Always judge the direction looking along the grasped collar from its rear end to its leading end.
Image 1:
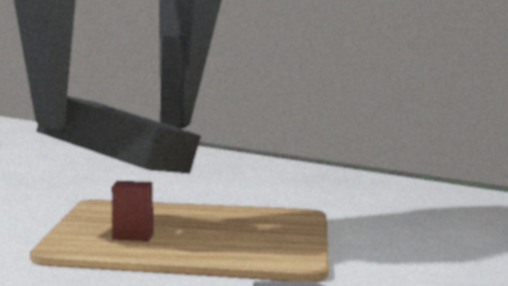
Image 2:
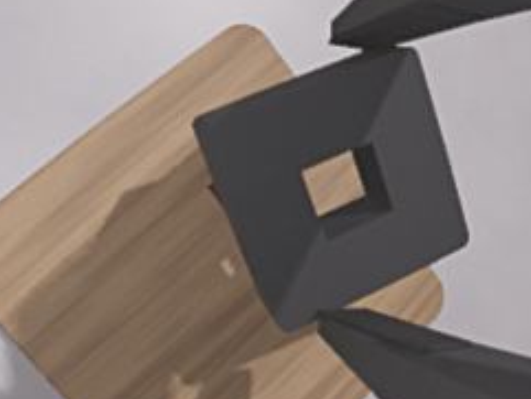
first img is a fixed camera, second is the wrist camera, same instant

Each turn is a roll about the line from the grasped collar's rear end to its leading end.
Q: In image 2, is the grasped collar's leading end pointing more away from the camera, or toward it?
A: away
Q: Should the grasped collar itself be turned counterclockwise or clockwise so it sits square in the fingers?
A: clockwise
